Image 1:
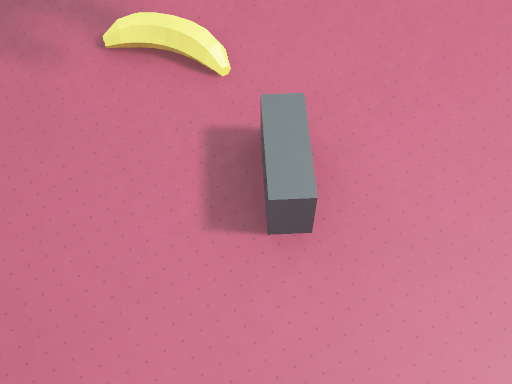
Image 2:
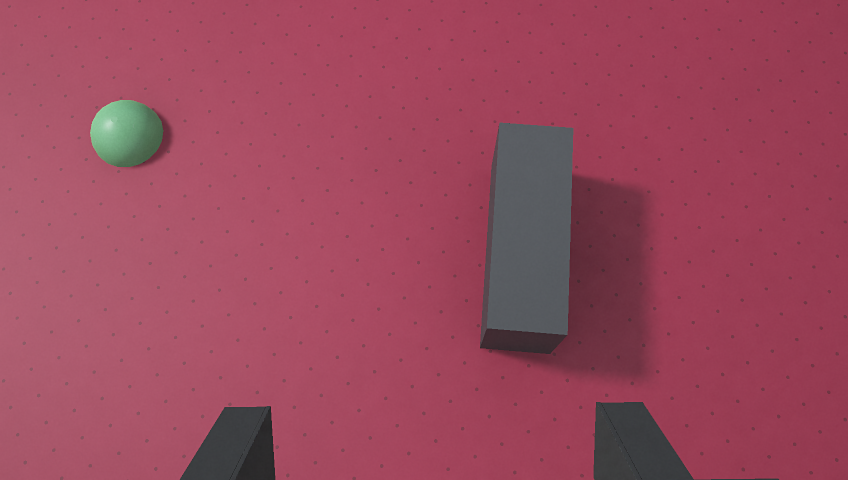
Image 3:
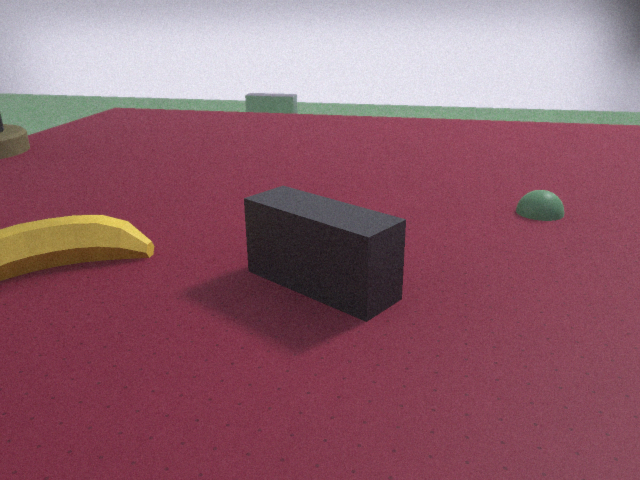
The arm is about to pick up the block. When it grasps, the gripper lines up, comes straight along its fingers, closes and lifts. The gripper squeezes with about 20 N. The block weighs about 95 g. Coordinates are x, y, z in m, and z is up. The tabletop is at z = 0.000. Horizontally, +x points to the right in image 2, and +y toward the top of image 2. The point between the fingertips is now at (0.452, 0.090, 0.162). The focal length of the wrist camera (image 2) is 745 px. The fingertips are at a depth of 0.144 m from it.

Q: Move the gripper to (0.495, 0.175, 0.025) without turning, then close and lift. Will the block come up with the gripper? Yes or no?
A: Yes
